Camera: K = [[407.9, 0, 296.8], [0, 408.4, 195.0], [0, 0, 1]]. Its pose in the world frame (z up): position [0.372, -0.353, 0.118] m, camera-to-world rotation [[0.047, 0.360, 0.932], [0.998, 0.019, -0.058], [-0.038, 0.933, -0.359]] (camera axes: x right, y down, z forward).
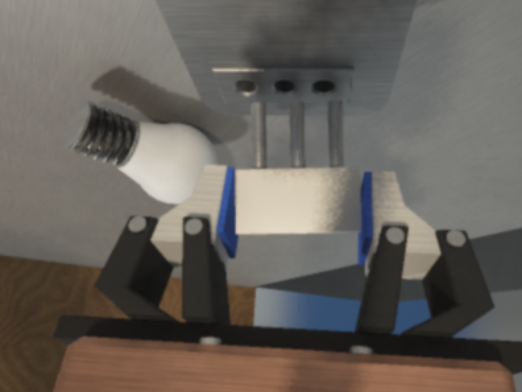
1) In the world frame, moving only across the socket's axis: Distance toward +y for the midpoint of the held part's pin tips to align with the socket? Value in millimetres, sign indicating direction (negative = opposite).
-3.7

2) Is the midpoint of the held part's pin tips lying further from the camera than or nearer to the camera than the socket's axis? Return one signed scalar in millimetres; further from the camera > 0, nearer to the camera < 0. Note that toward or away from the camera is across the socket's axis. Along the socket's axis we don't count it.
3.4

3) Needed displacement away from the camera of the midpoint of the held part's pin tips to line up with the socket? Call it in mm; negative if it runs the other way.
-3.4

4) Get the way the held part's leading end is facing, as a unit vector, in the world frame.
[-0.34, -0.04, -0.94]

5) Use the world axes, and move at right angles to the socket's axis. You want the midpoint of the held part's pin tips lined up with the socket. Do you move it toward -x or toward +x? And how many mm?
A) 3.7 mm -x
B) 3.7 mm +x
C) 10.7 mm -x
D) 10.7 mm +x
A

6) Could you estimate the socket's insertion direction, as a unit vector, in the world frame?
[0.00, 0.00, -1.00]

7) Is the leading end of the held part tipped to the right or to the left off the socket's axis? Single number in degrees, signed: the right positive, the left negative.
-4

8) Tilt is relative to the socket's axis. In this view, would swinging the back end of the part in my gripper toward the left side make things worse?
No

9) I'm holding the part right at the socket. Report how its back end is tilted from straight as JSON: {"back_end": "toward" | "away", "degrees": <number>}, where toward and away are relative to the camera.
{"back_end": "away", "degrees": 20}

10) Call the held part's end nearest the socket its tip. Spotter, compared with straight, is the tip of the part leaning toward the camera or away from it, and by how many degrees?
Toward the camera, 20°

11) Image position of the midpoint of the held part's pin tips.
(296,103)

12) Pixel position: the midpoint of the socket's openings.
(284,88)

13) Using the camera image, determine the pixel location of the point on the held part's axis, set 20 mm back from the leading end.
(297,166)

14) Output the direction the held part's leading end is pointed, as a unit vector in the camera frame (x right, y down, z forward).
[-0.02, -1.00, 0.02]

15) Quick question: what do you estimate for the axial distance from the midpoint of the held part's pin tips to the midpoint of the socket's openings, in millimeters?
2.9

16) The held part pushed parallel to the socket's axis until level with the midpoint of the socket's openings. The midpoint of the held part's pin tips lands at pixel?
(297,95)
